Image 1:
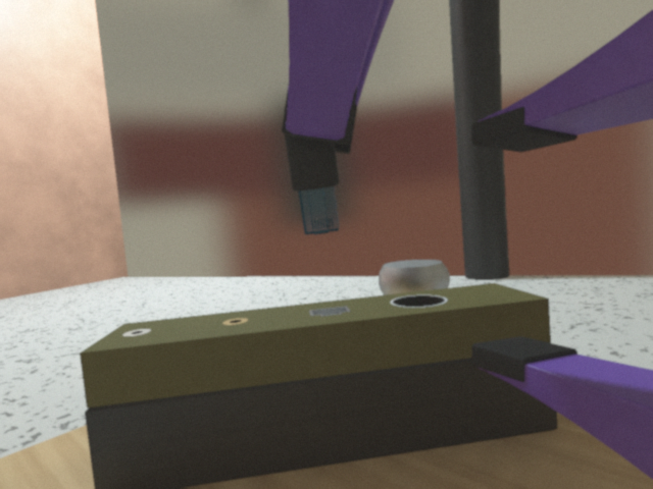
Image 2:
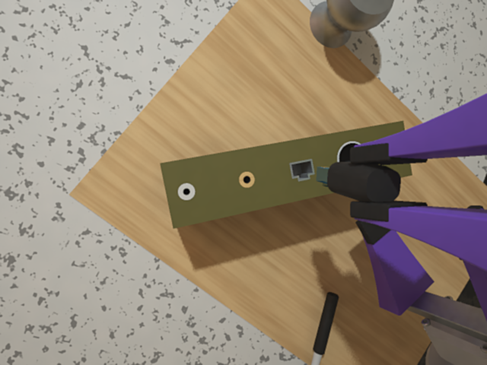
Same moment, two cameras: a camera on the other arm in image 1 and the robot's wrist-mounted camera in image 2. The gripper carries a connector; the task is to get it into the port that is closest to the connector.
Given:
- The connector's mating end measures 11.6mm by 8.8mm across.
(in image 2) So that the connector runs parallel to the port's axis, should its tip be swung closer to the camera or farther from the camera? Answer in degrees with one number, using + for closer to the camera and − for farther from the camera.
3
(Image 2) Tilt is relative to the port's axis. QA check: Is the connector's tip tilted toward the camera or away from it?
The tip is tilted 3° away from the camera.
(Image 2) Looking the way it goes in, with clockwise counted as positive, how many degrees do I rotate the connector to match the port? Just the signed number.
-11
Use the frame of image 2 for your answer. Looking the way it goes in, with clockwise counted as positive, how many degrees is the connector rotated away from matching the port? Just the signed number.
+11
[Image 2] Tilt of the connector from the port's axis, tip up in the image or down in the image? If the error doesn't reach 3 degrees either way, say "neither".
Up
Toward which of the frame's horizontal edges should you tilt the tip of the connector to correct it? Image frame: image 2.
Toward the bottom edge
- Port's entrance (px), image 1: [329, 310]
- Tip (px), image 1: [322, 231]
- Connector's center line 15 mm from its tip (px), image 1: [316, 187]
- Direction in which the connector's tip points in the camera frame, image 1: [0.14, 0.97, 0.19]
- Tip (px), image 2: [327, 174]
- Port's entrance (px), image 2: [302, 168]
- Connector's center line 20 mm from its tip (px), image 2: [349, 178]
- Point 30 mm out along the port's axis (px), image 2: [328, 165]
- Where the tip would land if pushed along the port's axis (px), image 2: [302, 175]
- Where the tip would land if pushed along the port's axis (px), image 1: [329, 313]
